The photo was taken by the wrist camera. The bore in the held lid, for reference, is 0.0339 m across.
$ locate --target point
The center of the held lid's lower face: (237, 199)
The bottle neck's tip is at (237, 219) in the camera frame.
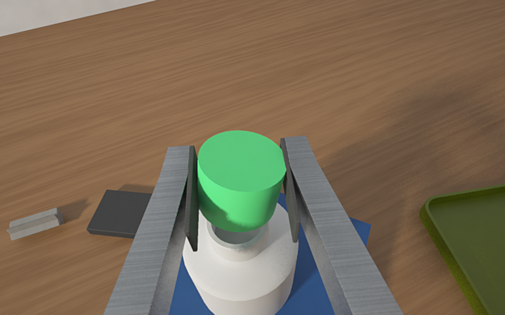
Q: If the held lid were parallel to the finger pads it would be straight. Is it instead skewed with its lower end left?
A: yes
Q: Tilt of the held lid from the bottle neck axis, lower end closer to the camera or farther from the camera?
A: closer
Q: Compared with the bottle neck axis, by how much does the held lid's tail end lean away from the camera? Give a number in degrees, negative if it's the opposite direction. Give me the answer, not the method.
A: 6
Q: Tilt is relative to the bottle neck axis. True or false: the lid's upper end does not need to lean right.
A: true
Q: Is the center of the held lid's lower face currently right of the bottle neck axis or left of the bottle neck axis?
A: right
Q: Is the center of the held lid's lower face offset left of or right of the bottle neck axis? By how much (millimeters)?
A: 1.5 mm right
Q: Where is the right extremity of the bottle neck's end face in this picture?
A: (267, 214)
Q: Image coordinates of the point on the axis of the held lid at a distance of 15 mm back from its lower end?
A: (240, 177)
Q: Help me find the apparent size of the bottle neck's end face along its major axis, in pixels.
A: 61
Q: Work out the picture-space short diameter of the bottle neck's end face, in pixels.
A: 54
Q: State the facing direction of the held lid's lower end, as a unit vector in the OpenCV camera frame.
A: [-0.12, 0.73, 0.67]
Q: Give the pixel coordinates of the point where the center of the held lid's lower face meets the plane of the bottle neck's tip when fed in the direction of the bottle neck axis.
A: (239, 218)
